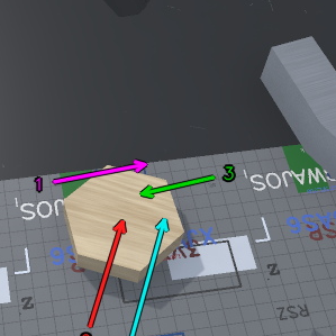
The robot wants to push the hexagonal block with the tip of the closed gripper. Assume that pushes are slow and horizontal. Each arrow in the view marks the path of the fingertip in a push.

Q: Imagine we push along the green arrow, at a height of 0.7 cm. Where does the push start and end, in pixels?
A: From (213, 177) to (142, 193)

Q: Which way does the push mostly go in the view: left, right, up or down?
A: left

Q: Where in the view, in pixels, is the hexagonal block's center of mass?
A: (122, 222)

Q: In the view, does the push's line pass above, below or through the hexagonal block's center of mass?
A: Above it

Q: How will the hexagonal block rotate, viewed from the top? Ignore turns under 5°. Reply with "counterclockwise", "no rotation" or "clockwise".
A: counterclockwise
